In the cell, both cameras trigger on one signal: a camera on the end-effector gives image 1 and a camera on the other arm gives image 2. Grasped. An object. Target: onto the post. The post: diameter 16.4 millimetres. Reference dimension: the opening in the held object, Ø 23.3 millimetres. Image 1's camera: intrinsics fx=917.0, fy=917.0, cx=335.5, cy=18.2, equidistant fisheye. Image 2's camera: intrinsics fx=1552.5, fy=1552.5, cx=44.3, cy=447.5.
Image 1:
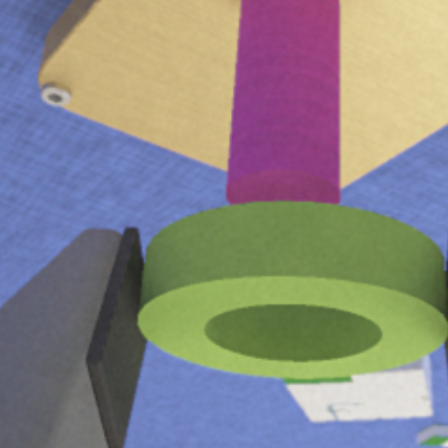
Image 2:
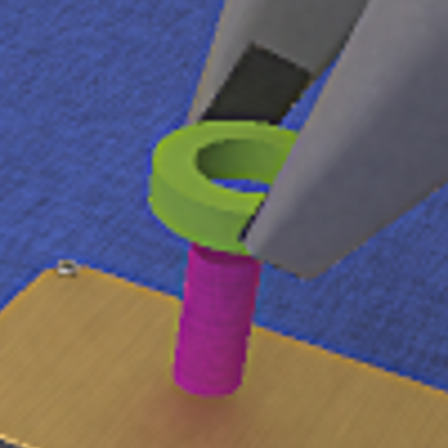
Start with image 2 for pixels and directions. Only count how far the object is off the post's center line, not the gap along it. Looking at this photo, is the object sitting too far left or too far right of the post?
It's sitting too far right.
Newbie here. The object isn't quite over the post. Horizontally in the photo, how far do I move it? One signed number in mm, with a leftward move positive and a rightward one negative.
+1.8 mm
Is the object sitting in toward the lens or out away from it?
in
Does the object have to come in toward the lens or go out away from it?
out
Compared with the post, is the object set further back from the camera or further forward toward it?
Further forward
